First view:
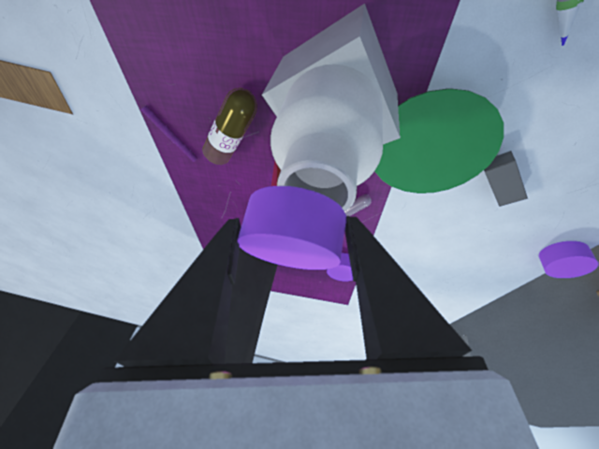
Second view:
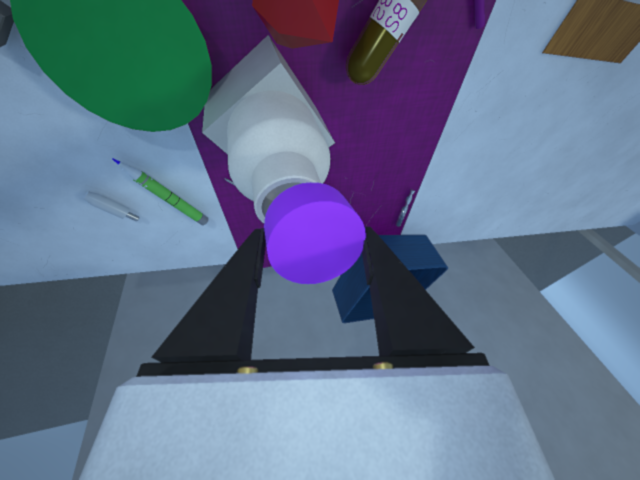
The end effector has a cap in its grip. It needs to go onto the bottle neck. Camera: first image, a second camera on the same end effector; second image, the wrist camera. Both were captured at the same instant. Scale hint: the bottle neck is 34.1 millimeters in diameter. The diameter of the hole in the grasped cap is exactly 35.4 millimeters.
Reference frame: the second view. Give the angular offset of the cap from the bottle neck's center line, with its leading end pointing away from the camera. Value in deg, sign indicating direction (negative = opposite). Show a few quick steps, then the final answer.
Leading end at (308, 223)
10 mm back along its center line: (313, 235)
If it were straight, that would be at (313, 240)
The difference has a component of 4.0 px nearer to the camera
At about 1.45 px/mm, that's 4.0 / 1.45 = 2.8 mm
Its back end leans asin(2.8 / 10) = 16° that way, so its leading end points further from the camera
Final answer: 16
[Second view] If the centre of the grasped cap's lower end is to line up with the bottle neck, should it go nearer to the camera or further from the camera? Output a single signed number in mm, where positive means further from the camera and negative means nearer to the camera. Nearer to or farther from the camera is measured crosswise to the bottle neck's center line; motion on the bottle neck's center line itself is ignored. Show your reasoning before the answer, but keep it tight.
The second view: leading end at (308, 223), bottle neck at (291, 206)
The first view: leading end at (297, 211), bottle neck at (315, 193)
Let g be the gap along the axis, d the offset away from the second view's camera, and s the offset to the right in the second view
s ≈ 5.4 mm
In the second view it looks 9.3 mm out along the axis: 0.7 g + 0.72 d - 0.02 s = 9.3
In the first view it looks 8.5 mm out along the axis: 0.7 g - 0.69 d + 0.17 s = 8.5
Solving: g = 12.1 mm, d = 1.3 mm
Final answer: -1.3
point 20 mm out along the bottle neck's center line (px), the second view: (299, 238)
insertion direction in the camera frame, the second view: [-0.24, -0.75, 0.62]
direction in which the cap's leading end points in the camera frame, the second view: [-0.24, -0.54, 0.81]
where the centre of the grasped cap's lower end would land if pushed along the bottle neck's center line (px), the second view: (303, 205)
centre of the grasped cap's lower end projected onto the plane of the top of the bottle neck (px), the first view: (302, 190)
